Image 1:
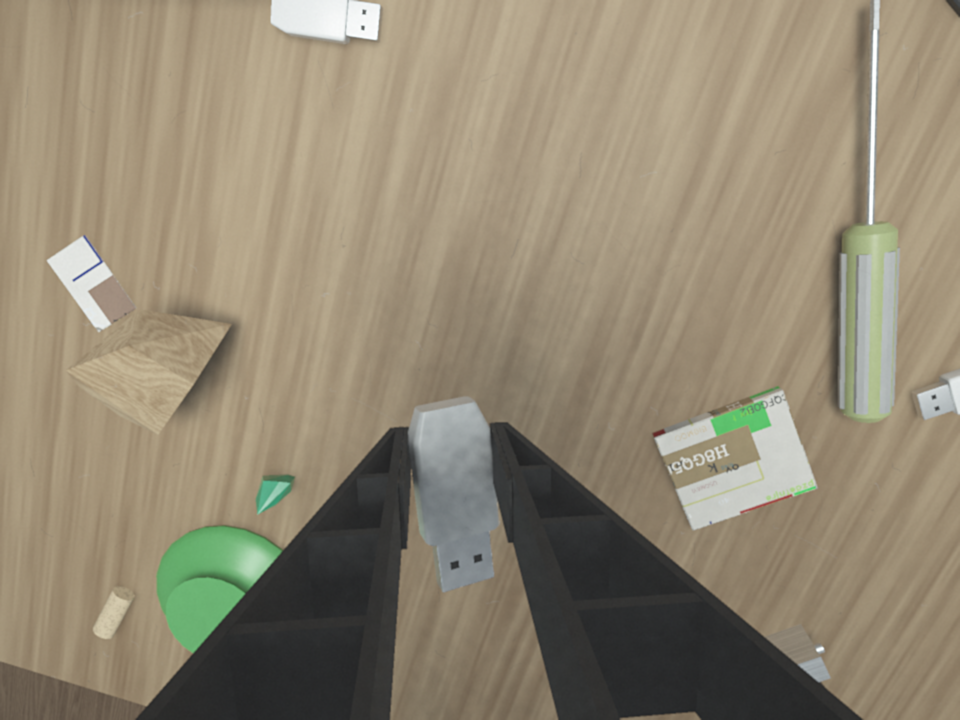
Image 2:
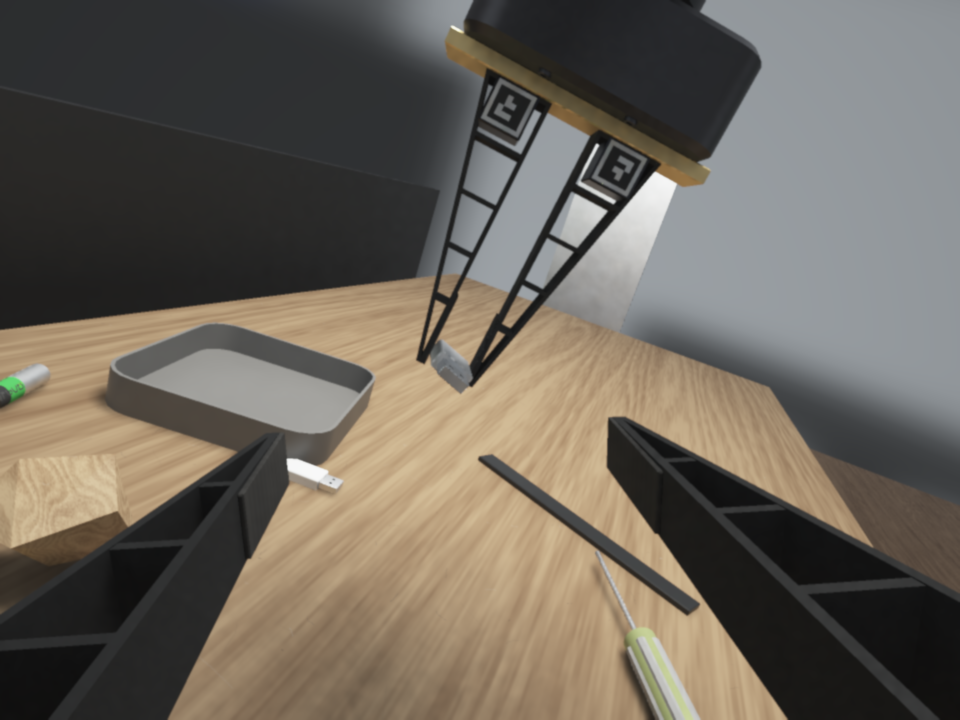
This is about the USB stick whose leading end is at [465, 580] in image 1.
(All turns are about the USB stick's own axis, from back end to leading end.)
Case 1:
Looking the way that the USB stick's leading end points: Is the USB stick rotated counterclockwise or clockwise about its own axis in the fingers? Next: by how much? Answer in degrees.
15.9° counterclockwise
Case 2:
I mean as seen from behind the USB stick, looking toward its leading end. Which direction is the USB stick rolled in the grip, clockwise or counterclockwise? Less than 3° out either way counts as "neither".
counterclockwise
